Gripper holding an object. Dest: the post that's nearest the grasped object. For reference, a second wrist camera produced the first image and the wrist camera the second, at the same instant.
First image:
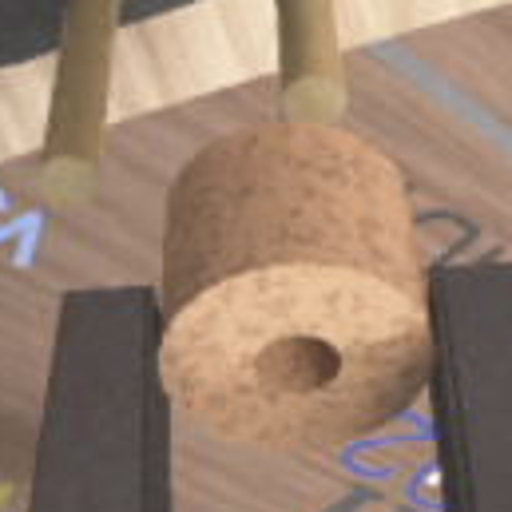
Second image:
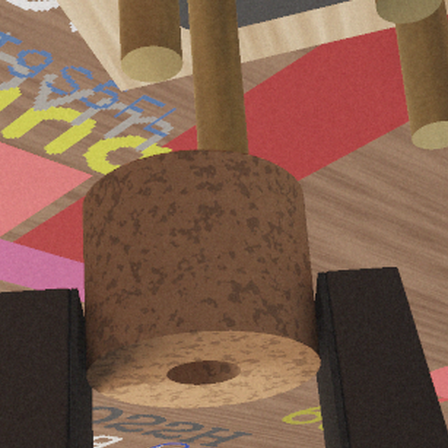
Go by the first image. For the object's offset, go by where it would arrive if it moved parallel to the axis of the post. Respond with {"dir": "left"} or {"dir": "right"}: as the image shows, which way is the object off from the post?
{"dir": "left"}
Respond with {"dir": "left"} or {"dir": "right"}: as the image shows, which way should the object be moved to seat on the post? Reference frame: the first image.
{"dir": "right"}
